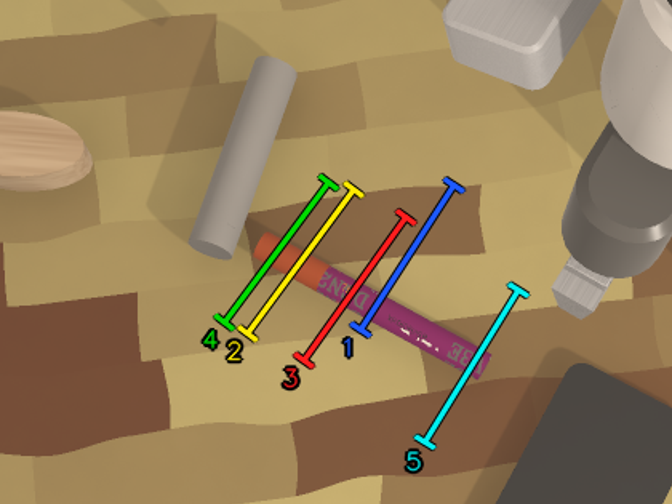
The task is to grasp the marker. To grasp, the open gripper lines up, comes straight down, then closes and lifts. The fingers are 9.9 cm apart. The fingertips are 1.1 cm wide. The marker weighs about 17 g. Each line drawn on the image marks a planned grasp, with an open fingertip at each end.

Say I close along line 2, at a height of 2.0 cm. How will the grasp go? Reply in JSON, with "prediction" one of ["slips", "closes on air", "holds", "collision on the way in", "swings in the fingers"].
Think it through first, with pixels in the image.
Open fingertips: (247, 333) and (353, 189)
Way in: clear.
Between the pads: nothing. They close 0.4 cm short of it.
Answer: {"prediction": "closes on air"}
